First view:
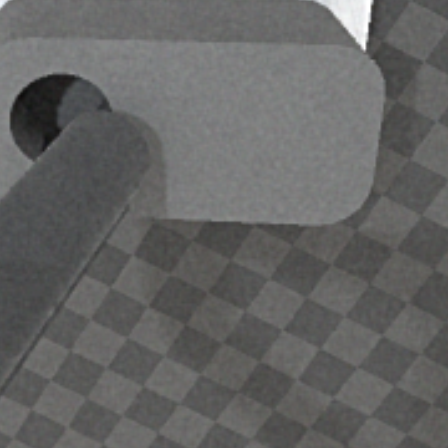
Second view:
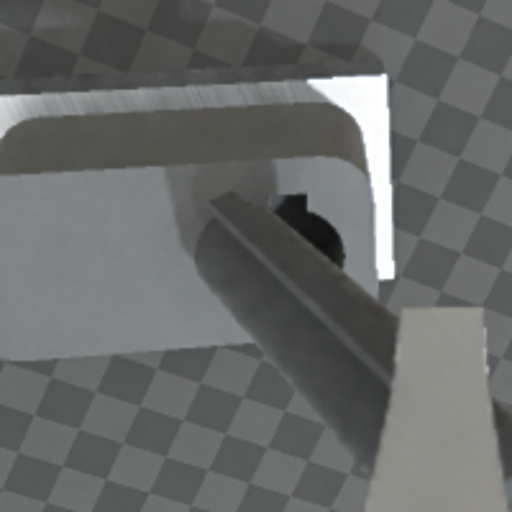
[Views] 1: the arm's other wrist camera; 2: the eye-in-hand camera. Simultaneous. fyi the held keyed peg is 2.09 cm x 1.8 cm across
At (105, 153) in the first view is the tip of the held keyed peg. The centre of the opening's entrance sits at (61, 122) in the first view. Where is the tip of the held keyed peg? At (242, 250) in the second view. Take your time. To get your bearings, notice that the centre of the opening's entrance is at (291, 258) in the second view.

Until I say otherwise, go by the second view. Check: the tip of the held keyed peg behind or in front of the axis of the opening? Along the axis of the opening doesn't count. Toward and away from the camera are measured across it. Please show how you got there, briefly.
The second view: leading end at (242, 250), opening at (291, 258)
The first view: leading end at (105, 153), opening at (61, 122)
Let g be the gap along the axis, d the offset away from the second view's camera, and s the offset to the right in the second view
s ≈ -9.2 mm
In the second view it looks -1.6 mm out along the axis: 0.43 g + 0.9 d + 0.04 s = -1.6
In the first view it looks 6.0 mm out along the axis: 0.37 g - 0.92 d - 0.12 s = 6.0
Solving: g = 4.5 mm, d = -3.5 mm
=> in front
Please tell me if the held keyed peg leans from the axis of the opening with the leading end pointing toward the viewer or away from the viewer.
away
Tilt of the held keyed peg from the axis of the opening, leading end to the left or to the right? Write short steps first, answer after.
Leading end at (242, 250)
50 mm back along its center line: (350, 358)
If it were straight, that would be at (227, 399)
The difference has a component of 121.1 px to the right
At about 6.89 px/mm, that's 121.1 / 6.89 = 17.6 mm
Its rear end leans asin(17.6 / 50) = 21° that way, so its leading end points to the left
=> left
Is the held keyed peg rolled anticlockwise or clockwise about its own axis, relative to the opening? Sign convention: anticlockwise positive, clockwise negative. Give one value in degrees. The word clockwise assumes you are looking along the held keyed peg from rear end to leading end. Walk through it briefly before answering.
Across its leading end, its midline runs from (198, 273) to (285, 228)
Matched to the opening, that would run from (195, 261) to (287, 240)
So it's rolled about 16° anticlockwise
=> 16
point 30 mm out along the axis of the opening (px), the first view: (60, 187)
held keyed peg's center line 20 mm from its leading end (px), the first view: (68, 199)
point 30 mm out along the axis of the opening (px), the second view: (290, 336)
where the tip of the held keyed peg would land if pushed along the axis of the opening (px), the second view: (243, 240)
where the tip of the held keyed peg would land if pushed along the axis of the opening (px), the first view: (104, 144)
